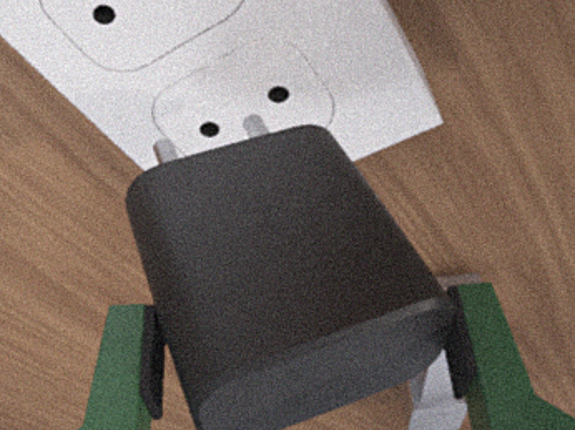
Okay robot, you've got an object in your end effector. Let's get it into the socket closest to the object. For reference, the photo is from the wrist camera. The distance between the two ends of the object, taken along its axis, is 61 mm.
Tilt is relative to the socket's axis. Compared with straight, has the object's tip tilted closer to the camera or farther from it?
Farther from the camera.
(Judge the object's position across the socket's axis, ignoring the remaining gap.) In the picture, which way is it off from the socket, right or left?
left
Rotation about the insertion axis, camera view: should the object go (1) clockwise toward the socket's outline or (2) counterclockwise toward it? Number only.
2
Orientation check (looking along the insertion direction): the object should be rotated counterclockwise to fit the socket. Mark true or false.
True
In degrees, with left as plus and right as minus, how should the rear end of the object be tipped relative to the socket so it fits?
+18°
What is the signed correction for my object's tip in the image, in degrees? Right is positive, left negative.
18°
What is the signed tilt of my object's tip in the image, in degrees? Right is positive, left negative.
-18°
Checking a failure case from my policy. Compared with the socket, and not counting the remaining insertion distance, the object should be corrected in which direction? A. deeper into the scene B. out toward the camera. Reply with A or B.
A
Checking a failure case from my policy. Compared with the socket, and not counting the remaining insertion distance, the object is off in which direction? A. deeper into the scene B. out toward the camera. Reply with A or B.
B
